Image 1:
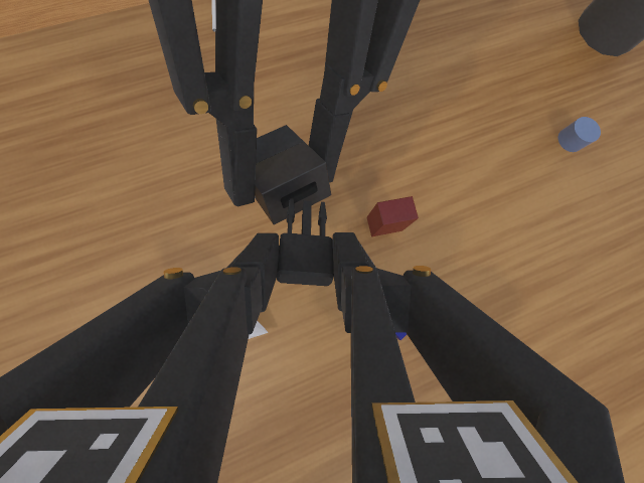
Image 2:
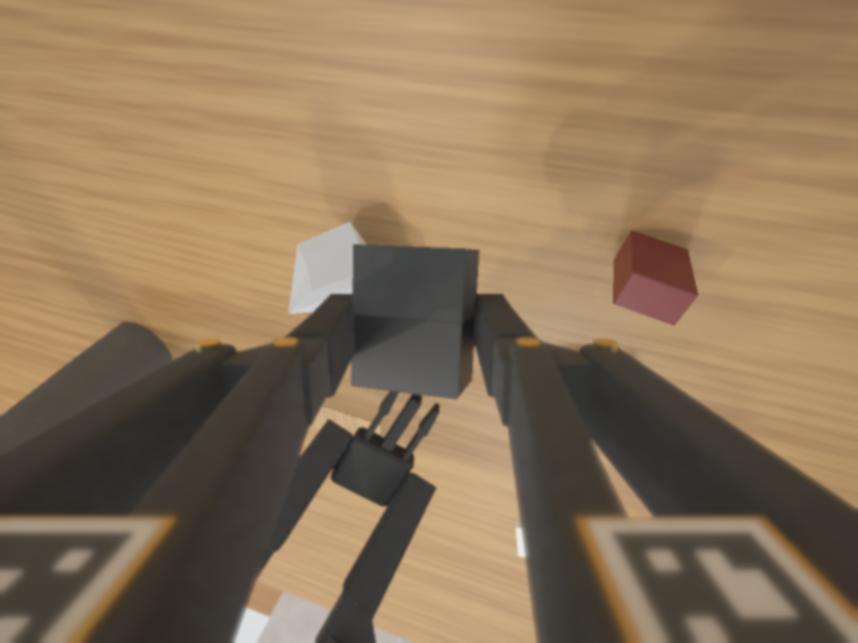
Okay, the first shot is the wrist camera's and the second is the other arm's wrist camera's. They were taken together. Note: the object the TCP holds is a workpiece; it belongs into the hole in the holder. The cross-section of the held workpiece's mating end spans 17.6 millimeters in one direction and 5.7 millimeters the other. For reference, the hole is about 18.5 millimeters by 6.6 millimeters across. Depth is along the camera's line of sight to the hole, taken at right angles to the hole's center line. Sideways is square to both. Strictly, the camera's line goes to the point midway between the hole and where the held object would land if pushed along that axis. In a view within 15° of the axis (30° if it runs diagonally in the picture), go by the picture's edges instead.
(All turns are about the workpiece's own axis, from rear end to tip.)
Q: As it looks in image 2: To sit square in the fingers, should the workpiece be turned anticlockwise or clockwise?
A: clockwise
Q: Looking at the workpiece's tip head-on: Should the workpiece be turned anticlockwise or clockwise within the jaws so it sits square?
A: clockwise
